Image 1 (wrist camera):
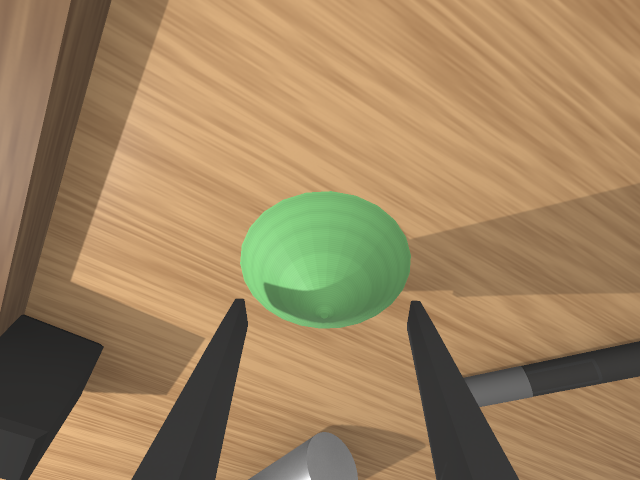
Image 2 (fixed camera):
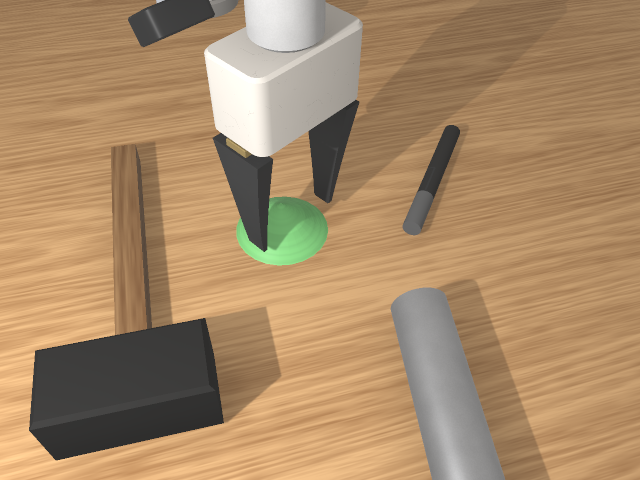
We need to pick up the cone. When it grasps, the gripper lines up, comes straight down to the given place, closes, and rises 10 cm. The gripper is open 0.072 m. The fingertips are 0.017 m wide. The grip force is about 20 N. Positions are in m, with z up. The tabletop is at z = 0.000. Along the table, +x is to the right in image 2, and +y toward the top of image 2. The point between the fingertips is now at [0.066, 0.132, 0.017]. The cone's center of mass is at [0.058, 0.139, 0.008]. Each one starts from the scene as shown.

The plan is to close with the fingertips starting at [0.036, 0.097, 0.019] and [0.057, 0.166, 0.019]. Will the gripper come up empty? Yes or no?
Yes

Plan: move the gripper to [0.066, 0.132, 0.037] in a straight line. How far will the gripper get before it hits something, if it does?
All the way

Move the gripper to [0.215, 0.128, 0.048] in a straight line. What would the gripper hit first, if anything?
Nothing

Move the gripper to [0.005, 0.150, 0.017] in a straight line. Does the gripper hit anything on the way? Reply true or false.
false
